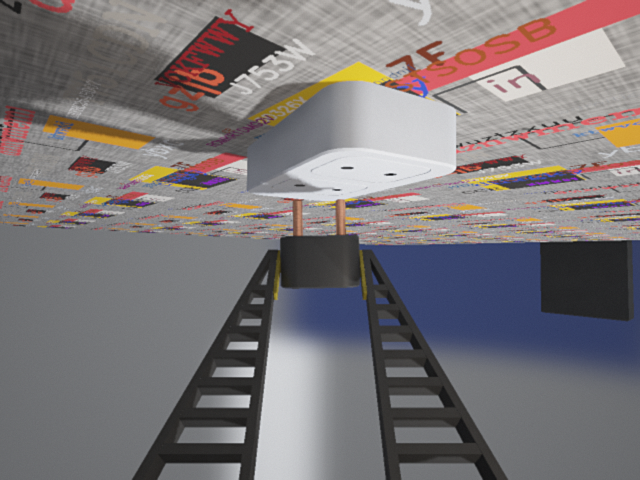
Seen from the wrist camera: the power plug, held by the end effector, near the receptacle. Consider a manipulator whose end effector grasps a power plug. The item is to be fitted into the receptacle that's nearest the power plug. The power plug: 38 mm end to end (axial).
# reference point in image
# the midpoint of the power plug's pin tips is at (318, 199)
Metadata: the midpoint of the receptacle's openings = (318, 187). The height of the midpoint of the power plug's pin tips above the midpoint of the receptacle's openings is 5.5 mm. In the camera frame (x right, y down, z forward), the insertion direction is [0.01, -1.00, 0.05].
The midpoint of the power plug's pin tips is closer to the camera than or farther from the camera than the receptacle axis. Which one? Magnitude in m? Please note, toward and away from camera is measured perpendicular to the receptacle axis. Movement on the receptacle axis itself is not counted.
Unclear from this view: probably between 0.0040 m closer and 0.0070 m farther. A closer look or another angle would help.
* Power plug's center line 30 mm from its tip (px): (320, 267)
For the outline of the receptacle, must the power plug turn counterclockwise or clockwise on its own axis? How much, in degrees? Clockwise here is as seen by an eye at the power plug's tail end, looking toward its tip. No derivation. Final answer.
Clockwise, 29 degrees
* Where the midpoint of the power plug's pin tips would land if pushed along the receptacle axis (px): (318, 187)
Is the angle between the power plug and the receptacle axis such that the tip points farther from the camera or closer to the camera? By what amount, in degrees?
Closer, 1 degree
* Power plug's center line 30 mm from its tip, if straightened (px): (317, 267)
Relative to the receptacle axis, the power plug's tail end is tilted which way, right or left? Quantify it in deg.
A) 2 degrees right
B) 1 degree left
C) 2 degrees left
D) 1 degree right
A
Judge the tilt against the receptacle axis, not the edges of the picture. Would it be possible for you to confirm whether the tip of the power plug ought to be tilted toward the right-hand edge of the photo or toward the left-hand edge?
It ought to be tilted toward the right-hand edge.
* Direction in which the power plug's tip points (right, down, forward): [-0.02, -1.00, 0.03]
